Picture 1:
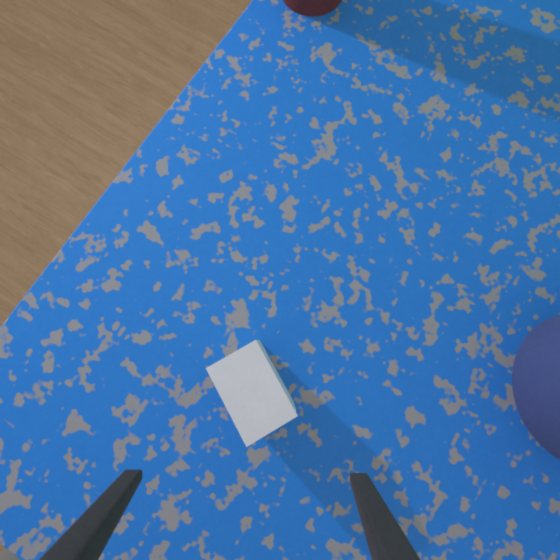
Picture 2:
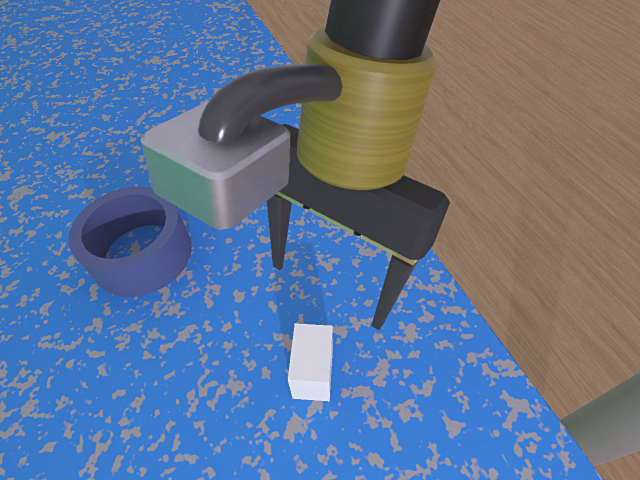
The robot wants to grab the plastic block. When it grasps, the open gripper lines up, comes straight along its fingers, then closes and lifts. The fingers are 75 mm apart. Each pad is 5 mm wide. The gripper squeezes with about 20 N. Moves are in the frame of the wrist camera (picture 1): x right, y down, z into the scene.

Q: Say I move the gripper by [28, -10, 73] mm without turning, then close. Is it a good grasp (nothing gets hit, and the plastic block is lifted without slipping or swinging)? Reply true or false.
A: false

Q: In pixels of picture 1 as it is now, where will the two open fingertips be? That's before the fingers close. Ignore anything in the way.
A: [242, 385] and [374, 387]

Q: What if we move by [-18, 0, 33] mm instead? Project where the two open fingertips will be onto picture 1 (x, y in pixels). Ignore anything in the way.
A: [131, 433] and [295, 436]

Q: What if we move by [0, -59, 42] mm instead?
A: [176, 303] and [332, 306]

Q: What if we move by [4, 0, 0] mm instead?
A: [154, 474] and [362, 477]
